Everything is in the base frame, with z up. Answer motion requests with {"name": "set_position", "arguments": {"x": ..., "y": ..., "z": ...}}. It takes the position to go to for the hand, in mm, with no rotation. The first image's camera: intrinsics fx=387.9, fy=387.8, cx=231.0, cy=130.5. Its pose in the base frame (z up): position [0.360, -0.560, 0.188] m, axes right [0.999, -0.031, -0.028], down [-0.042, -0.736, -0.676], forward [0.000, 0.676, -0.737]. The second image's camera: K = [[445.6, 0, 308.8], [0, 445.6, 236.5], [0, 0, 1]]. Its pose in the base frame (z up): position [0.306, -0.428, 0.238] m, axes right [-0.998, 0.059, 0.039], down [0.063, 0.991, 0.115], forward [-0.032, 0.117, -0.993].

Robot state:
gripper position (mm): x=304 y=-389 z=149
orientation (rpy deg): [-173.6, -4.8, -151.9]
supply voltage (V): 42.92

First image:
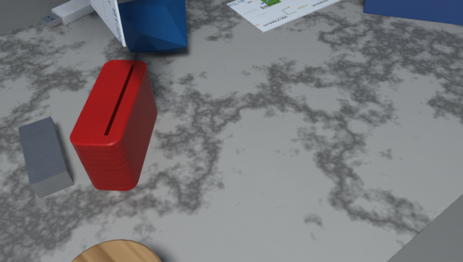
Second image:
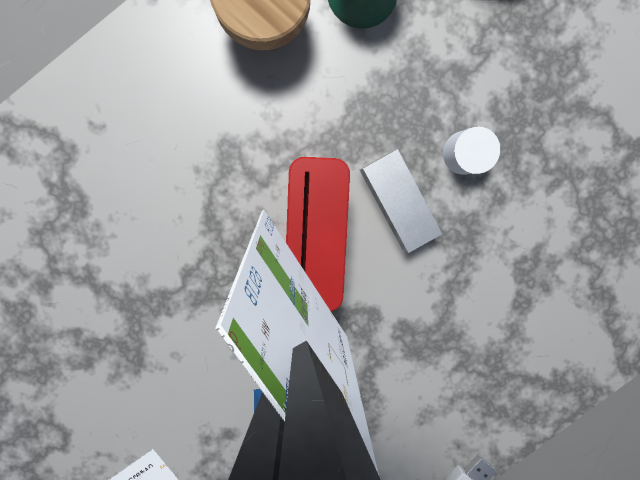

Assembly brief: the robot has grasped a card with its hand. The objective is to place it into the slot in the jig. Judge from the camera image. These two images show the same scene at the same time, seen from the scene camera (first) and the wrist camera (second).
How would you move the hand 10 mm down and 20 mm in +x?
{"name": "set_position", "arguments": {"x": 324, "y": -389, "z": 139}}

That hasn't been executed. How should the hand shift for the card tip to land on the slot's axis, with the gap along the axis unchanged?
{"name": "set_position", "arguments": {"x": 303, "y": -398, "z": 149}}
